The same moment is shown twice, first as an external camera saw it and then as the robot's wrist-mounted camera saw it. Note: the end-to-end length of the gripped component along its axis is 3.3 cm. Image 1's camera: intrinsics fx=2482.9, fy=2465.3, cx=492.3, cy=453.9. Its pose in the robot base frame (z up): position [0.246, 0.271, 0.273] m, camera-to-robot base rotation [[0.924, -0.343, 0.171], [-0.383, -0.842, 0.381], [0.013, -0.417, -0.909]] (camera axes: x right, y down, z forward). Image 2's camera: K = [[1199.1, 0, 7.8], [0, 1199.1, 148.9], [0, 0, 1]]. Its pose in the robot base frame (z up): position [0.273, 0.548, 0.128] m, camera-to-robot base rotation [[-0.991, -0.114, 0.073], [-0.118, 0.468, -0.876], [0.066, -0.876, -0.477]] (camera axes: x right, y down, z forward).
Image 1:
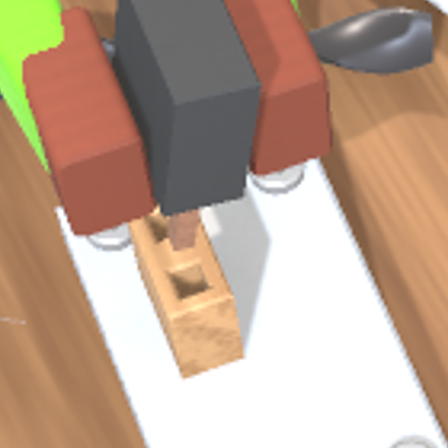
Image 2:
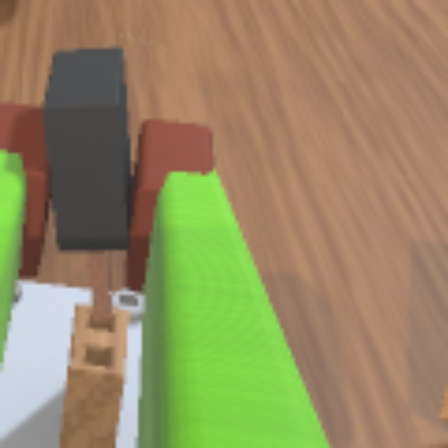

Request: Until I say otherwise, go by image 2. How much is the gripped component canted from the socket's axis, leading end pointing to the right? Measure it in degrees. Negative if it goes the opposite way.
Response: +10.2
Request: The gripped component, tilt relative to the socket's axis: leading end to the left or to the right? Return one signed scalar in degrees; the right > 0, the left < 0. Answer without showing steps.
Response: +10.2
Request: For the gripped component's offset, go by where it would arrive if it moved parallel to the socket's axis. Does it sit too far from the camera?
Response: No.
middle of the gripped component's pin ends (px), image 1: (168, 211)
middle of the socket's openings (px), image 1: (177, 250)
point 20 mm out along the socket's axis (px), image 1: (158, 158)
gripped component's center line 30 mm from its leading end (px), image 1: (187, 46)
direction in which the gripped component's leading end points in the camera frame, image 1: [-0.18, 0.47, 0.86]
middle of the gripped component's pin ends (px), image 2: (104, 297)
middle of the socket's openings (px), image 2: (99, 337)
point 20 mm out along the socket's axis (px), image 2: (114, 216)
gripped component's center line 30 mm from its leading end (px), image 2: (86, 99)
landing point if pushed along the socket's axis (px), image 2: (98, 341)
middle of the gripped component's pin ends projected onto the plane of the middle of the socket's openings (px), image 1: (175, 244)
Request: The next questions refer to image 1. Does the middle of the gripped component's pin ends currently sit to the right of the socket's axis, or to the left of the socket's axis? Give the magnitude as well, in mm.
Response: left, 0.1 mm
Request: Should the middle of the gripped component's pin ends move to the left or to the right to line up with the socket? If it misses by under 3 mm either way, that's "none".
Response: none
